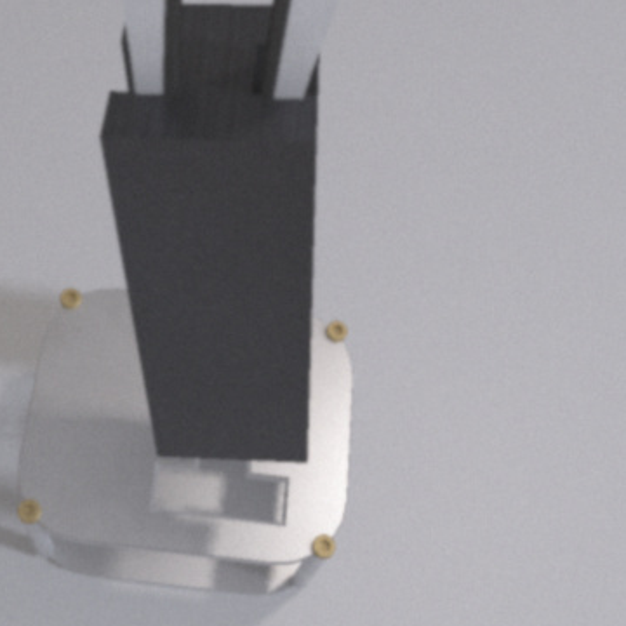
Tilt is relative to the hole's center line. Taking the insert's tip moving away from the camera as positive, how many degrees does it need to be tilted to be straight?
12°
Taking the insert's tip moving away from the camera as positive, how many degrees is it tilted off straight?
-12°
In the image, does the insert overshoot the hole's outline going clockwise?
No.
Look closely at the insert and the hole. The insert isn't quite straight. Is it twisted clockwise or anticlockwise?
anticlockwise
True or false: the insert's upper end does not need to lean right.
false
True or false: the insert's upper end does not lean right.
true
